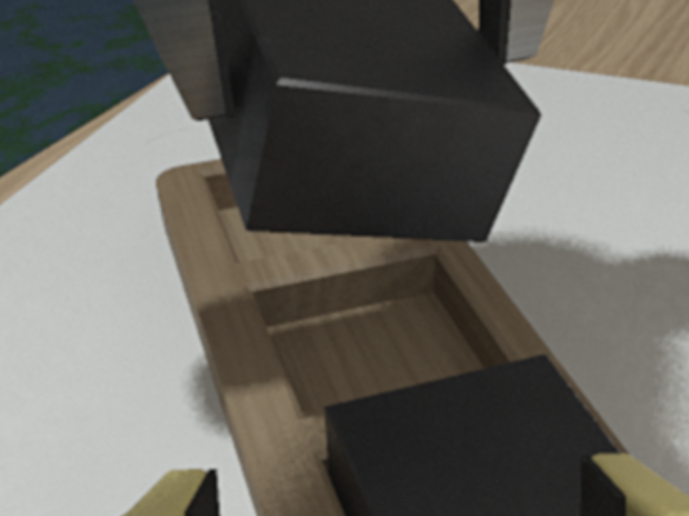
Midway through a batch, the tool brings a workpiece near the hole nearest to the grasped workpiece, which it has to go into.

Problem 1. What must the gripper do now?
Swing the workpiece's rear end 17 degrees left and 2 degrees away from the camera, pivoting on its leading end. Move the workpiece 7.9 mm right and 9.3 mm away from the camera. Then slide it straight in.
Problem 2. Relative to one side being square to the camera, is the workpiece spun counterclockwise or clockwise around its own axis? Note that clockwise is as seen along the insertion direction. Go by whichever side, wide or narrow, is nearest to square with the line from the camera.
counterclockwise
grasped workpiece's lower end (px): [336, 166]
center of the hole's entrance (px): [376, 322]
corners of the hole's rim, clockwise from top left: [251, 286], [434, 248], [515, 362], [303, 413]
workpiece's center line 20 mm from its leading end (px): [361, 78]
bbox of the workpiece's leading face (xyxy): [200, 94, 480, 242]
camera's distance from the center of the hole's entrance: 23.5 cm
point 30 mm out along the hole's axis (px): [374, 220]
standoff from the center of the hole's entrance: 49.1 mm
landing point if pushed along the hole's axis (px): [345, 346]
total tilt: 17 degrees
